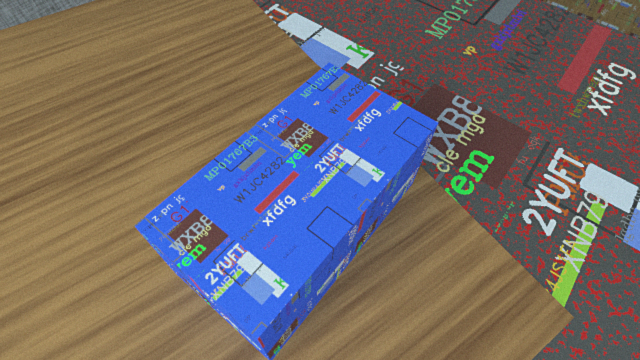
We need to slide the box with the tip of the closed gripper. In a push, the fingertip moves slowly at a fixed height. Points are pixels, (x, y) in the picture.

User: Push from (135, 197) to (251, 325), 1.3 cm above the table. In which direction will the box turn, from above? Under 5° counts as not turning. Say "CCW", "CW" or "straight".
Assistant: CCW
